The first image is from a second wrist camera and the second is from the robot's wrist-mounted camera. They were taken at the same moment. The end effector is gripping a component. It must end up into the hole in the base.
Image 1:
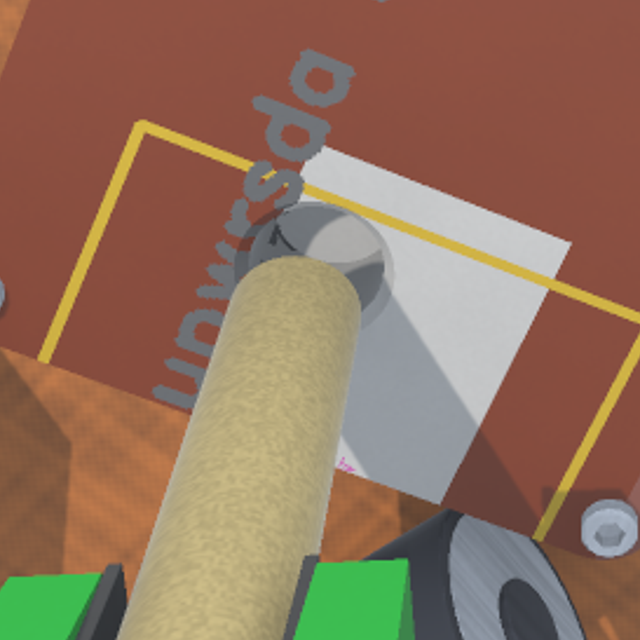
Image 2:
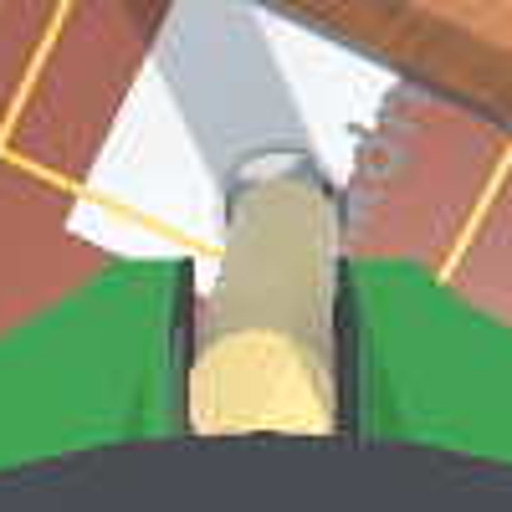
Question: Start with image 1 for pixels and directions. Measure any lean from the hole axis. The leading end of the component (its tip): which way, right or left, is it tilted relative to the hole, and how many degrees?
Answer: Left, 2°

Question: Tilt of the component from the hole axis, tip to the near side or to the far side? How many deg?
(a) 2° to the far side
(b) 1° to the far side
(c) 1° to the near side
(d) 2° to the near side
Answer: a

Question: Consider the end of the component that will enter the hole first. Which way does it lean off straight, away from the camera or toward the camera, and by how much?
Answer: Away from the camera, 2°

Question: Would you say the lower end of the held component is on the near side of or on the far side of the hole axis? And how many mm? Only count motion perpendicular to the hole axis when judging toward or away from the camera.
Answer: near side, 0.2 mm
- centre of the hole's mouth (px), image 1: (314, 272)
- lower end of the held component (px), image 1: (295, 314)
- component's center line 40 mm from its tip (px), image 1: (223, 596)
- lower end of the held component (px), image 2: (285, 231)
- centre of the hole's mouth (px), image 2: (281, 210)
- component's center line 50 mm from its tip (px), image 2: (263, 378)
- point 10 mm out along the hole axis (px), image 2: (281, 231)
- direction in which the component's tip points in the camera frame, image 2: [0.01, -0.20, 0.98]
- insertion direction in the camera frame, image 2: [-0.04, -0.18, 0.98]
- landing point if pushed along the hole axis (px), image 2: (284, 213)
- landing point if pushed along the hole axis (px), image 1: (310, 269)

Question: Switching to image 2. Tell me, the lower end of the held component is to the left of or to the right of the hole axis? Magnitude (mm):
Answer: right, 0.4 mm
